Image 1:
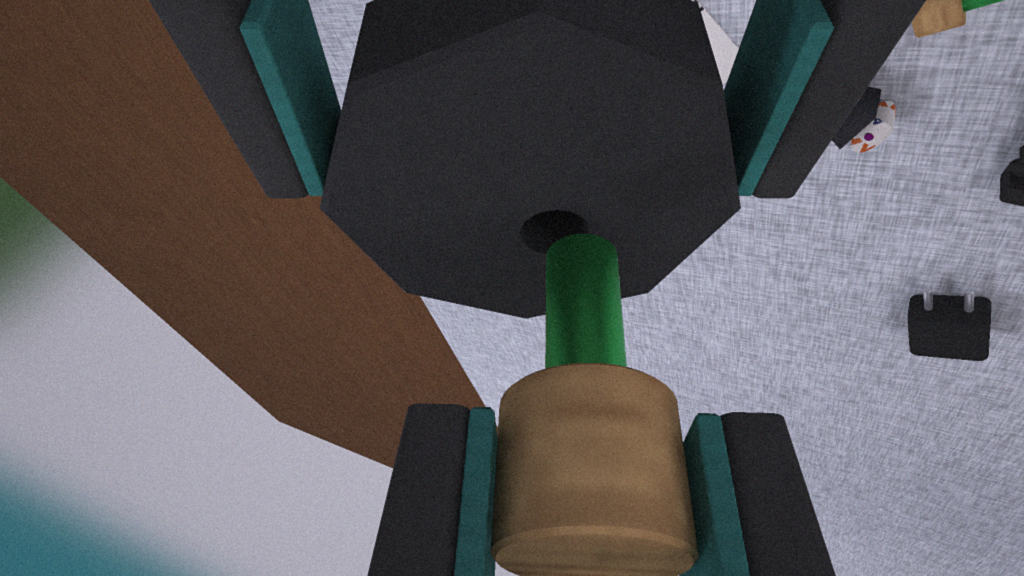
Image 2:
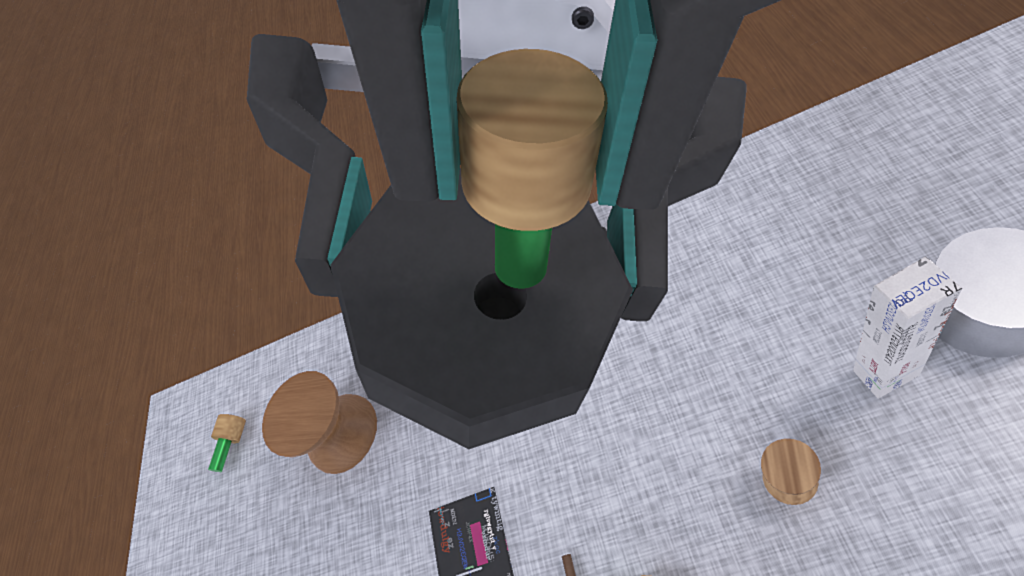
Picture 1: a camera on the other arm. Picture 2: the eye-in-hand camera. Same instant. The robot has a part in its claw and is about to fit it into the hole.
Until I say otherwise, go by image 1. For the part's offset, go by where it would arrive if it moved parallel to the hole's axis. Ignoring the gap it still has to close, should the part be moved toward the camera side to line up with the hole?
No
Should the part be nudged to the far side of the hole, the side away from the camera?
Yes
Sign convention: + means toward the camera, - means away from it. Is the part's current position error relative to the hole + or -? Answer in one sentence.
The error is +.
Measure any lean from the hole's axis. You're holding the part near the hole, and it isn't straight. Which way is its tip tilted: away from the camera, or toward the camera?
away
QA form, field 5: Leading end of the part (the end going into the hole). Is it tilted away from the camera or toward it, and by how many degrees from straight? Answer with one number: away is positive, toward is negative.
5°
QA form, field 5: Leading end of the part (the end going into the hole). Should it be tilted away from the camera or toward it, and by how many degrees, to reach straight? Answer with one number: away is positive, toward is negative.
-5°
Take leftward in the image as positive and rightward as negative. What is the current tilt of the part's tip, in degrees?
-2°
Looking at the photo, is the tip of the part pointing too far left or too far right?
It's pointing too far right.
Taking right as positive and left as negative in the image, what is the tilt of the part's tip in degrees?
2°
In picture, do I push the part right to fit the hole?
No
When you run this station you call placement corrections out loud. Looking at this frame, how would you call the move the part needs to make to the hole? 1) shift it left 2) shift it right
1
